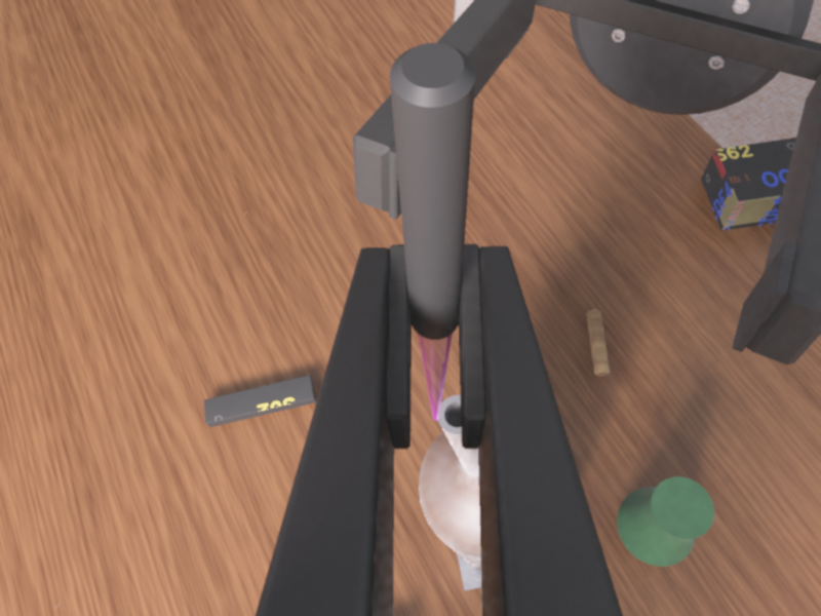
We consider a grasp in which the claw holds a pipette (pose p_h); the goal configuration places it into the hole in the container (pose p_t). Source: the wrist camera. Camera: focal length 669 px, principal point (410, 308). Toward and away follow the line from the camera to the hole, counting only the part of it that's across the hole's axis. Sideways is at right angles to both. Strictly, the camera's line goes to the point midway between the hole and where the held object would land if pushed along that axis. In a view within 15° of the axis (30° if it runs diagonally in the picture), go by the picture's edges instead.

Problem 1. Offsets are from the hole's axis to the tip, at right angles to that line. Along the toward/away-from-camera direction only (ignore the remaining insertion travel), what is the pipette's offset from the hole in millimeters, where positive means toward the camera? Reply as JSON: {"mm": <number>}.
{"mm": 4.4}

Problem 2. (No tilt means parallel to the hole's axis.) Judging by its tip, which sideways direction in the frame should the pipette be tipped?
Right

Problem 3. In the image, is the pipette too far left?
Yes

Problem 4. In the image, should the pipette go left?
No
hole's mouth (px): (457, 414)
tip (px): (435, 418)
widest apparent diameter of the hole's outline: 27 px
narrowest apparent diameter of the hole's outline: 26 px
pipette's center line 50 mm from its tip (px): (434, 309)
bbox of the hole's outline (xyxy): [444, 401, 470, 427]
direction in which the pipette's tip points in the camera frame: [0.04, 0.45, 0.89]
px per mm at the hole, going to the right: 4.3
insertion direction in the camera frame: [0.19, 0.43, 0.88]
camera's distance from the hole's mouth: 15.7 cm
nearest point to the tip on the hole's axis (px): (446, 390)
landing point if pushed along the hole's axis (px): (447, 439)
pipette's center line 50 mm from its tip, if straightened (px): (380, 315)
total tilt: 9°
